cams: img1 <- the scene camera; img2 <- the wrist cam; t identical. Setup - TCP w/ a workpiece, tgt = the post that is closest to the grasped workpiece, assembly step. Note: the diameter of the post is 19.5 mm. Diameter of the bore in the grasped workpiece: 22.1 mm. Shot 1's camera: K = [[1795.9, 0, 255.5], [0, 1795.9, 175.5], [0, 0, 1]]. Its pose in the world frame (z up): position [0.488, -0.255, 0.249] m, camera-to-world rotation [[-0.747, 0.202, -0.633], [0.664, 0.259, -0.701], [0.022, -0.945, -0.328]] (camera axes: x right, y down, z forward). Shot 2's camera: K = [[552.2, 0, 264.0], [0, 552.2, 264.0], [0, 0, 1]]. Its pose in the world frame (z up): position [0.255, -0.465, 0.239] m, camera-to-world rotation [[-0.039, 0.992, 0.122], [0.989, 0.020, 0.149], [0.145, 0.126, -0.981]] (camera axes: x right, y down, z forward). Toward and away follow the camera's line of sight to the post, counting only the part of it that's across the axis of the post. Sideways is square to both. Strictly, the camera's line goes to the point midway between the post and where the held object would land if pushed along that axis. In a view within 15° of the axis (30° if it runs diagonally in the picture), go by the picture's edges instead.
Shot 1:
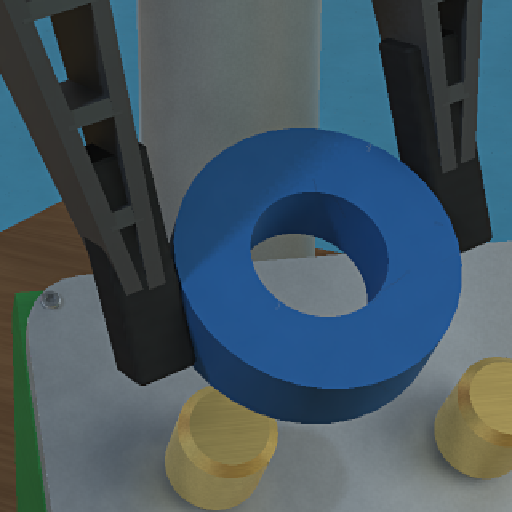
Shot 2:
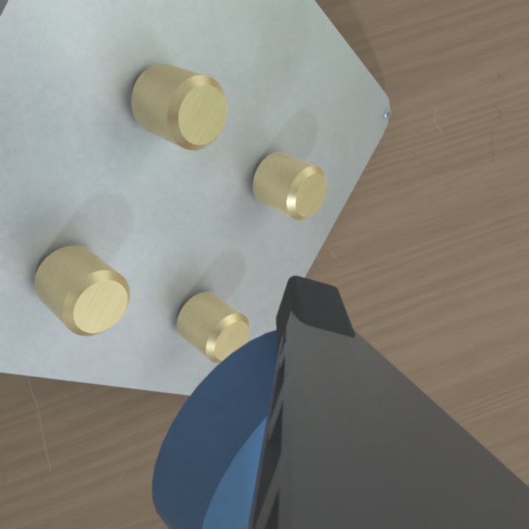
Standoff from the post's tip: 57.5 mm
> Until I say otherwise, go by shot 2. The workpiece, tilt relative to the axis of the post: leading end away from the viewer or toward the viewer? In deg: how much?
0.0 degrees
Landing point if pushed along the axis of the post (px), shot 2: [106, 302]
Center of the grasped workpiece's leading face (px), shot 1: [301, 293]
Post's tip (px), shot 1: [229, 426]
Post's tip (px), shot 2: [101, 307]
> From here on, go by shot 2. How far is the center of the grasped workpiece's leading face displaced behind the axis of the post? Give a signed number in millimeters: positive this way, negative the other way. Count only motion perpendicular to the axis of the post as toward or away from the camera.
0.2
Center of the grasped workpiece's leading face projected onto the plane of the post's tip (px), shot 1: [238, 429]
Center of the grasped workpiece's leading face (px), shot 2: [250, 429]
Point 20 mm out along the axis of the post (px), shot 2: [142, 344]
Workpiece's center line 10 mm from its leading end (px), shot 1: [314, 264]
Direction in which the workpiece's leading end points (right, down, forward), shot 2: [-0.68, -0.40, 0.62]
